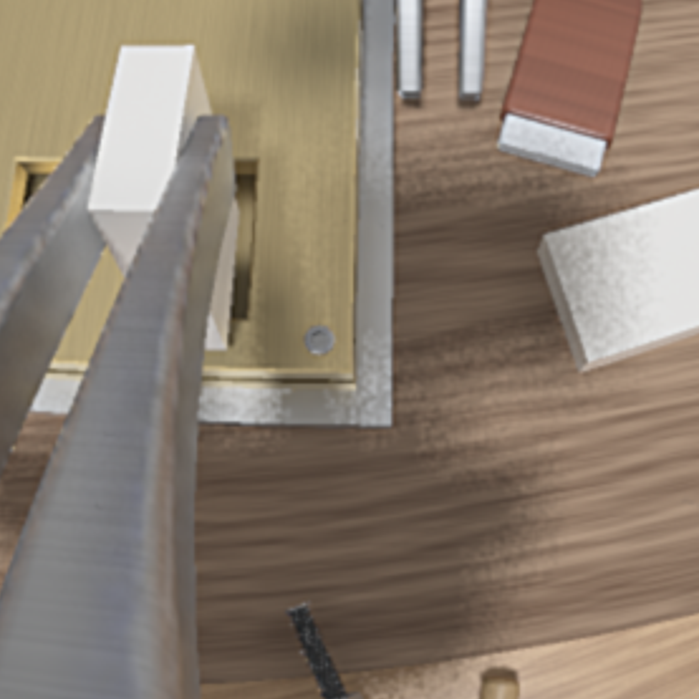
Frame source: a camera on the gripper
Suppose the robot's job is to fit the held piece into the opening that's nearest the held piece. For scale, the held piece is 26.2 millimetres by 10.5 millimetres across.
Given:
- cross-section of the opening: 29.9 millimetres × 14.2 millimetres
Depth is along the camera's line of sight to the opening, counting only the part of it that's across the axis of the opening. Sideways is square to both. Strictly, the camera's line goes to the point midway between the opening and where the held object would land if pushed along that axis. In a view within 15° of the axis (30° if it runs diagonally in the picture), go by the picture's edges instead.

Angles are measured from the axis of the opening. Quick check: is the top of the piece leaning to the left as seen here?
No.
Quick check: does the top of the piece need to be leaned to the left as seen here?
Yes.
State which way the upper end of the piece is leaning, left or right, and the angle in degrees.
Right, 5 degrees
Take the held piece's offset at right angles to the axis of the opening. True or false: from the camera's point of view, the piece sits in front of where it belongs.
True
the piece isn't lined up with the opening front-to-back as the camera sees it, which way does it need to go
back, away from the camera
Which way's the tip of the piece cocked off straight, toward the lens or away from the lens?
Toward
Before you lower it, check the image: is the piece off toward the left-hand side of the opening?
Yes
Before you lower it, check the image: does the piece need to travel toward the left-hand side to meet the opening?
No
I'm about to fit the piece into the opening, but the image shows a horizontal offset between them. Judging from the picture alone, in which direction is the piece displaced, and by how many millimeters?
Left, 5.3 mm.
